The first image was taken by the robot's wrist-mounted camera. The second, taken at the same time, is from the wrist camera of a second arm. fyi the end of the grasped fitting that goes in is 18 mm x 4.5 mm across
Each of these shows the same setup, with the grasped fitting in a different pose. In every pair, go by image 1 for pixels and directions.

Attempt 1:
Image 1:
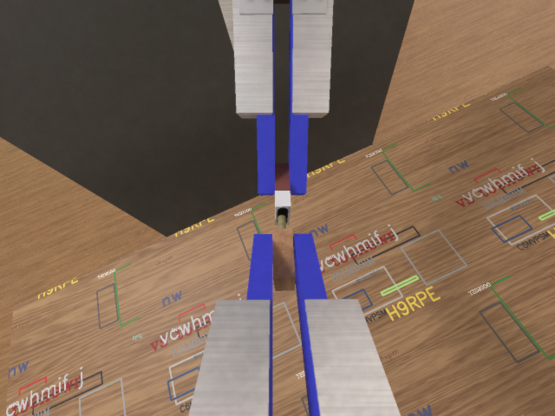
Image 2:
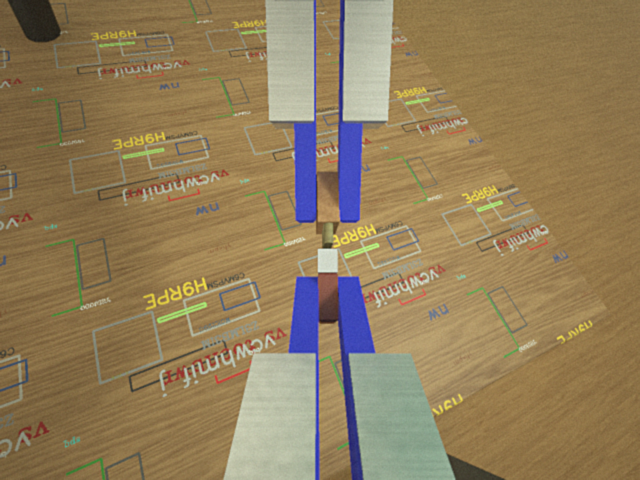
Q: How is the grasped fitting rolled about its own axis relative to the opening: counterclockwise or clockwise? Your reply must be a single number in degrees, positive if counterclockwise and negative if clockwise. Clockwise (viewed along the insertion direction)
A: 3

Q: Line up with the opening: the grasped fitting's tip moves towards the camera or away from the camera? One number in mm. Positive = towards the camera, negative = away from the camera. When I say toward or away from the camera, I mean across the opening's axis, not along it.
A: 0.3

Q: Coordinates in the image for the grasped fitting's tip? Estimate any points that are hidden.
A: (281, 223)

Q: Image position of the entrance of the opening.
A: (282, 216)

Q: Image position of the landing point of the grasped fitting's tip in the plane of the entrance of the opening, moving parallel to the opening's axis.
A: (281, 216)

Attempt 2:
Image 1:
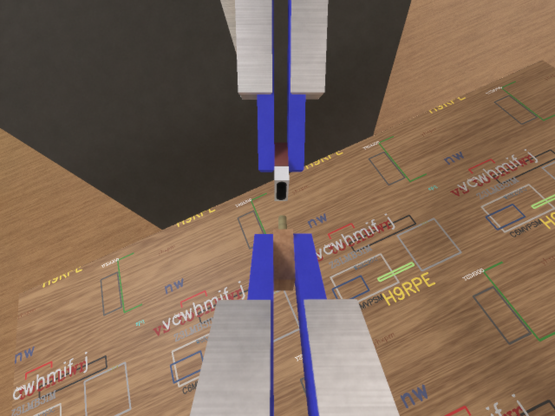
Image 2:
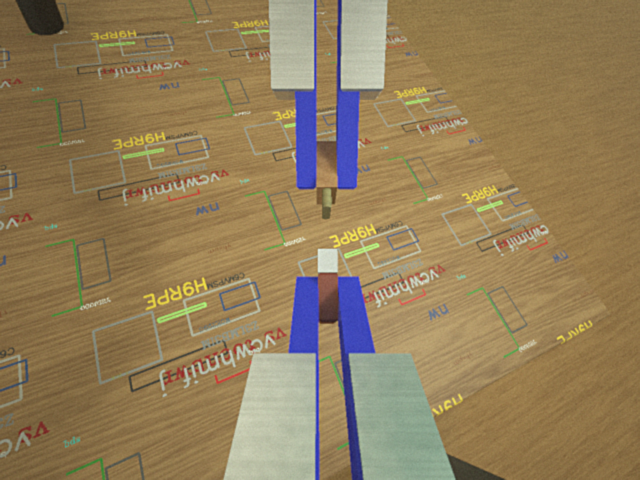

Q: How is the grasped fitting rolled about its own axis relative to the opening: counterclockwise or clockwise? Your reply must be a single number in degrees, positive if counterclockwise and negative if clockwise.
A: 0

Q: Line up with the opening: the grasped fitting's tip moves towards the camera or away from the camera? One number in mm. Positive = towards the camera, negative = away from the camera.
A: 0.0

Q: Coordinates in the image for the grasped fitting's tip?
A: (282, 222)

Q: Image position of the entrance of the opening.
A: (281, 191)

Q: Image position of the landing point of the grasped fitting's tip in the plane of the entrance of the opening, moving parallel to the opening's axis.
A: (281, 191)

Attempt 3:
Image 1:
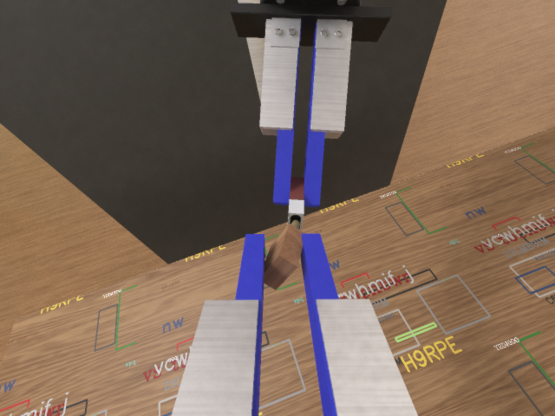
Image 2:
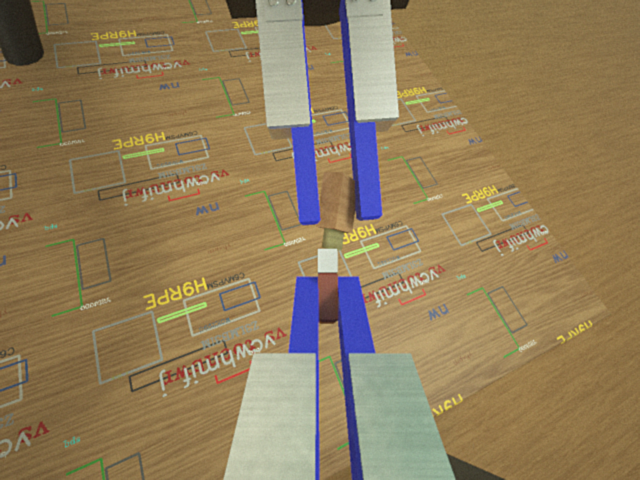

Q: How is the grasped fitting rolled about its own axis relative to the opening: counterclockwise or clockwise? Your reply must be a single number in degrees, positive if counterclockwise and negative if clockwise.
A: -27

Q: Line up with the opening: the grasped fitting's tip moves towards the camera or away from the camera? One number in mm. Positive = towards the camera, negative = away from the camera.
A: 0.9

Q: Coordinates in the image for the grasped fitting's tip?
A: (290, 230)

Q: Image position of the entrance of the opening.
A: (294, 225)

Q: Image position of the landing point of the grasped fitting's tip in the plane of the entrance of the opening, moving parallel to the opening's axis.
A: (290, 226)

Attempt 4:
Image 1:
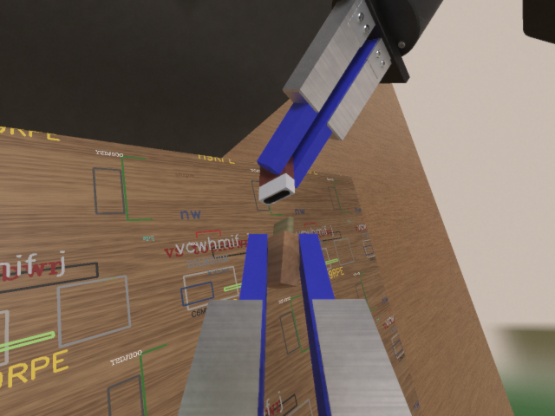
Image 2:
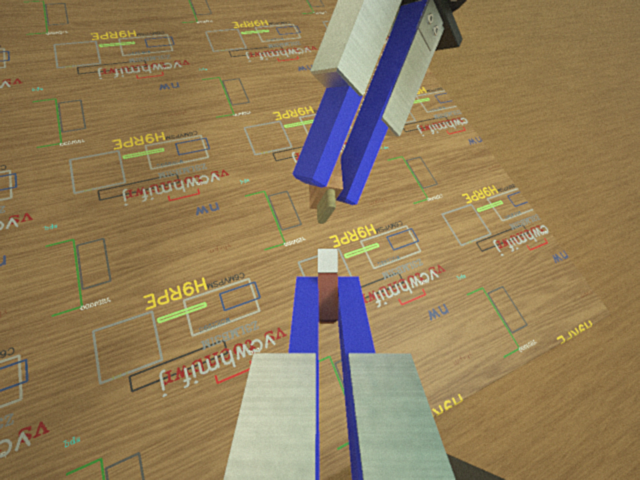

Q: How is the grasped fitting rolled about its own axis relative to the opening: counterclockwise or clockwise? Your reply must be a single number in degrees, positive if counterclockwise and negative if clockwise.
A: 19

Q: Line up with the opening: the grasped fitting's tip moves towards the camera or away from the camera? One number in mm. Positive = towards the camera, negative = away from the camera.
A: -2.9

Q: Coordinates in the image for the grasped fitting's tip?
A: (283, 221)

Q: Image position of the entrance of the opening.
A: (276, 197)

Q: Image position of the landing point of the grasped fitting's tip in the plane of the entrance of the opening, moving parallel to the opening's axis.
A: (283, 194)

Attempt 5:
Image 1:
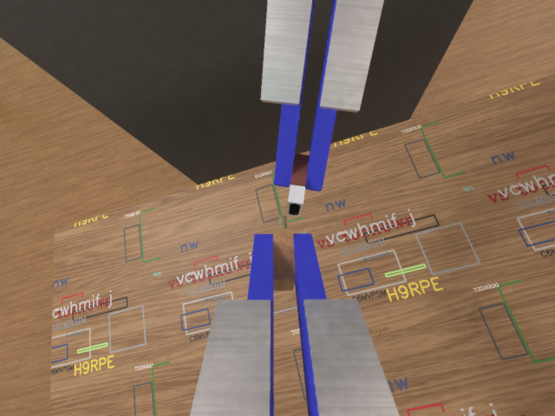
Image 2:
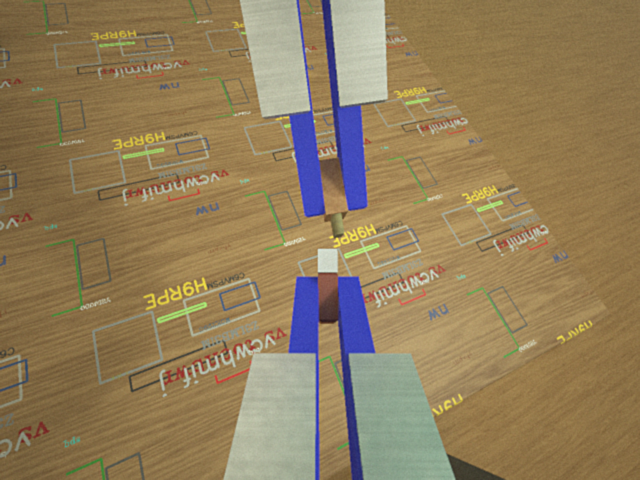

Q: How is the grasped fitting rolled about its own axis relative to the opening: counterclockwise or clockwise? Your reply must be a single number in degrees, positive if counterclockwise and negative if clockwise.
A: 0

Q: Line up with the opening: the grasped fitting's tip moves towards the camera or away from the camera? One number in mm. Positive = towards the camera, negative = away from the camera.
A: -1.3

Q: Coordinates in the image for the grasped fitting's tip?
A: (282, 222)

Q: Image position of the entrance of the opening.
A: (294, 209)

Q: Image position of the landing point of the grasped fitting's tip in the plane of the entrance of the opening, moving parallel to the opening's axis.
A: (284, 207)

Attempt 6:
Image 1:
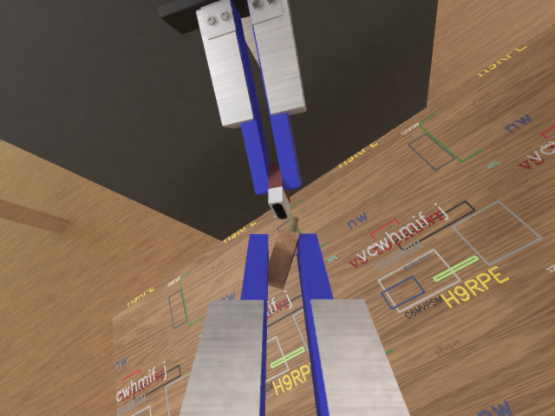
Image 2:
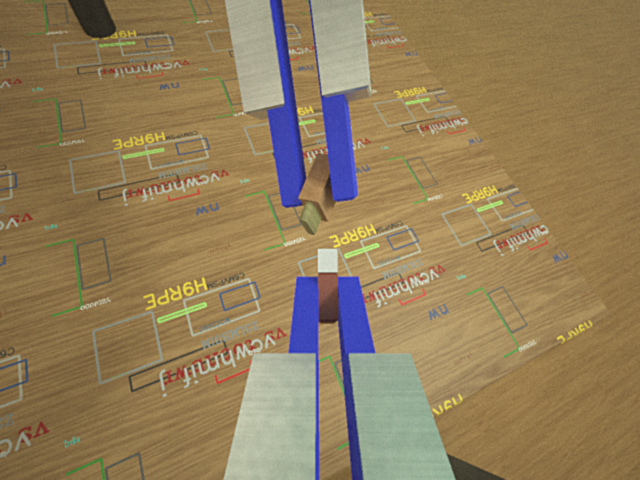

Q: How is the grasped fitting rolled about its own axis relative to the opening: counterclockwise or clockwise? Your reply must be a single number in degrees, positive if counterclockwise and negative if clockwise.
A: -16

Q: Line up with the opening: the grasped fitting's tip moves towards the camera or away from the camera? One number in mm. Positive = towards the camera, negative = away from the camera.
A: -7.6

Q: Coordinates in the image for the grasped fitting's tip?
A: (294, 222)

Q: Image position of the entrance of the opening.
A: (280, 211)

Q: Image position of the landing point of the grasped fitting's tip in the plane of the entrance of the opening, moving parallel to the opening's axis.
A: (293, 204)
